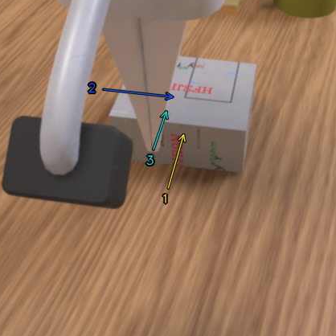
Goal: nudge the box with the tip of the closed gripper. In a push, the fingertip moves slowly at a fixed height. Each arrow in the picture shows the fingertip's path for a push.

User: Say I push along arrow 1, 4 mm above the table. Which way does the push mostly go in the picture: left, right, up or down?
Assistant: up

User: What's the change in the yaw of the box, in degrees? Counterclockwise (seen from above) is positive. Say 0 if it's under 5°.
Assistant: 0
